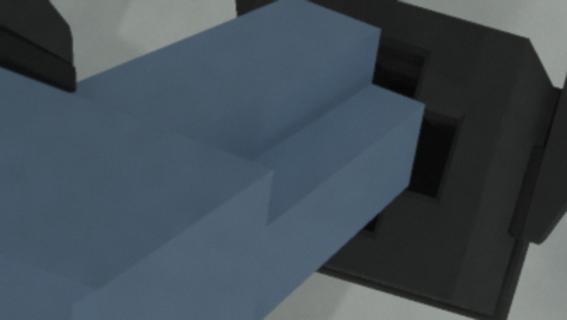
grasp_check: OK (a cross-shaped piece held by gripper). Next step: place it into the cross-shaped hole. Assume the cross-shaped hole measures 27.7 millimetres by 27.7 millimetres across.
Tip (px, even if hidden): (325, 107)
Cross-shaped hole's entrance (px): (358, 131)
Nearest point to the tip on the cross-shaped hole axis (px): (325, 107)
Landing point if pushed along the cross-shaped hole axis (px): (358, 131)
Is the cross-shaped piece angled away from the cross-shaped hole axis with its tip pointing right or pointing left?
Right
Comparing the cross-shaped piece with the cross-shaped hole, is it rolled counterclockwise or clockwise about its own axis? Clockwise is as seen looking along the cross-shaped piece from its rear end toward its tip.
Clockwise
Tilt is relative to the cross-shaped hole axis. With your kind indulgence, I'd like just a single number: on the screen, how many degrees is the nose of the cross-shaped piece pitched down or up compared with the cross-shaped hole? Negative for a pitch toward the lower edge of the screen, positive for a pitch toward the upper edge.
+30°
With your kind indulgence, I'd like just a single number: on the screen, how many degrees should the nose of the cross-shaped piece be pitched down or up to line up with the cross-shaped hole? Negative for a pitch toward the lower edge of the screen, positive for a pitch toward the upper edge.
-30°
